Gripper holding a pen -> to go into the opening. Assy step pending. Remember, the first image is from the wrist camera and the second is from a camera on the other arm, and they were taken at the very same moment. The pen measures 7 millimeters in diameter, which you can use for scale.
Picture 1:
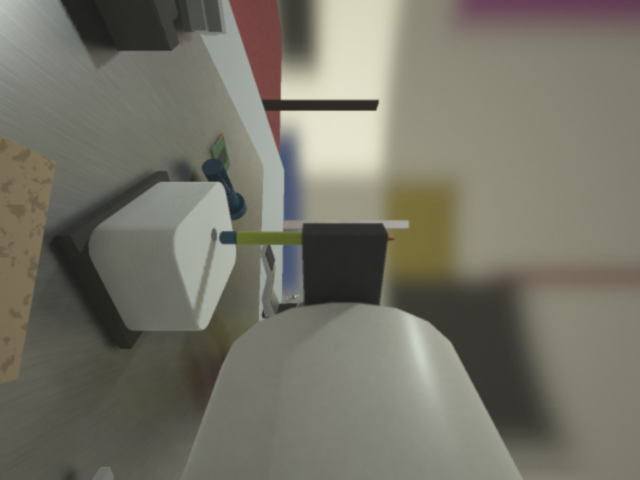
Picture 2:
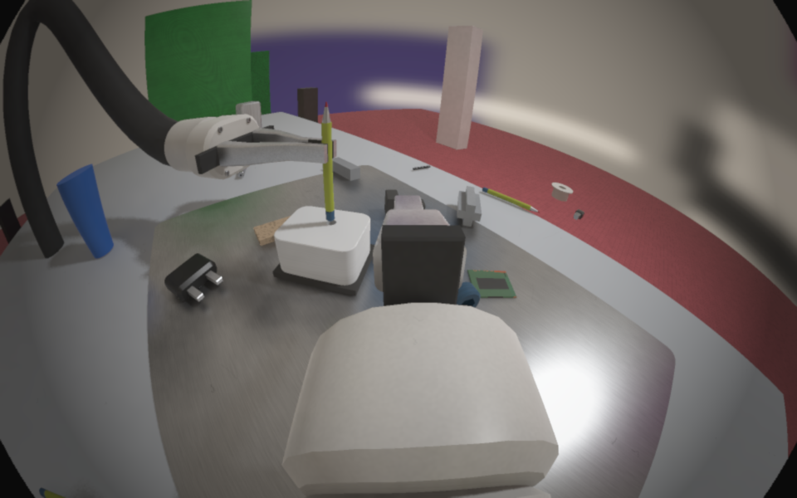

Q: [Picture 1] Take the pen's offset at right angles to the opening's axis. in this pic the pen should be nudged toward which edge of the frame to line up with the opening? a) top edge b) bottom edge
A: a
